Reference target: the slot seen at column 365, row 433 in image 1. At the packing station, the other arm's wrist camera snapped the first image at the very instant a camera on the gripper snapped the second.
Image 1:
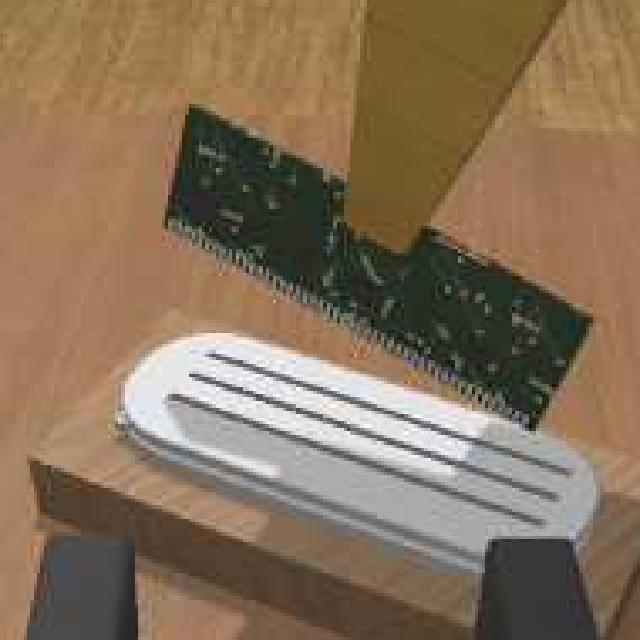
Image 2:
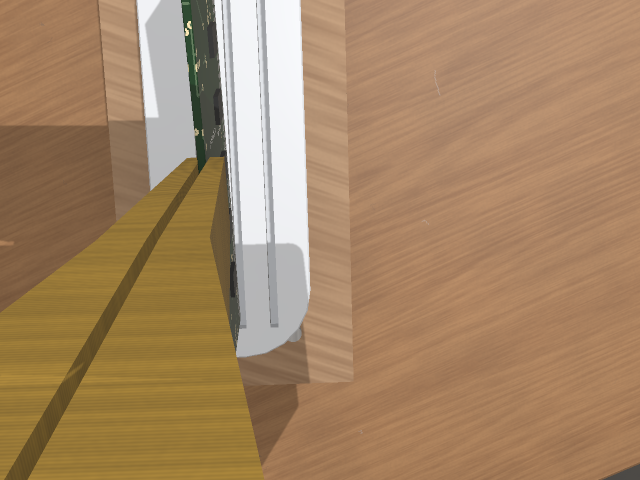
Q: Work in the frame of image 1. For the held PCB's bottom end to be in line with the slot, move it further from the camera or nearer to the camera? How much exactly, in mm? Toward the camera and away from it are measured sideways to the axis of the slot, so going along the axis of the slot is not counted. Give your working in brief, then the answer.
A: Leading end at (344, 324), slot at (365, 433)
Gap along the axis ≈ 29.8 mm
Pushed straight in, it lands at (343, 424)
Its miss has a component of 7.8 px further from the camera
Scale that way ≈ 2.78 px/mm
Offset = 7.8 / 2.78 = 2.8 mm
=> 2.8 mm nearer
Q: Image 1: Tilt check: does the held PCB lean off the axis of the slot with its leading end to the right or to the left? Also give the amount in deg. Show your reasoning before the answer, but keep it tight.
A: Leading end at (344, 324)
20 mm back along its center line: (367, 260)
If it were straight, that would be at (345, 250)
The difference has a component of 22.6 px to the right
At about 4.67 px/mm, that's 22.6 / 4.67 = 4.8 mm
Its tail end leans asin(4.8 / 20) = 14° that way, so its leading end points to the left
=> 14° left
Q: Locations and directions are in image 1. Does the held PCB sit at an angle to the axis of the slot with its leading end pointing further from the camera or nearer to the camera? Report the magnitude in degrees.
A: 7° further
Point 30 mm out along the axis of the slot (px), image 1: (367, 332)
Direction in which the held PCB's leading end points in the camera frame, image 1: [-0.21, 0.63, 0.75]
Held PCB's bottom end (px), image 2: (222, 142)
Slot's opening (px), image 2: (233, 158)
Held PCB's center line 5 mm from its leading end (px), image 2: (220, 149)
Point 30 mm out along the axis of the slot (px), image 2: (222, 167)
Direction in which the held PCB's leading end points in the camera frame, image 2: [-0.02, -0.44, 0.90]
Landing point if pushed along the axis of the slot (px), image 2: (233, 136)
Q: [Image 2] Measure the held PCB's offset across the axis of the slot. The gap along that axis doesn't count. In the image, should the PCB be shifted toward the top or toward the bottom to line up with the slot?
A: Toward the bottom
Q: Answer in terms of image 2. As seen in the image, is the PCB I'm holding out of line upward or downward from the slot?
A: upward
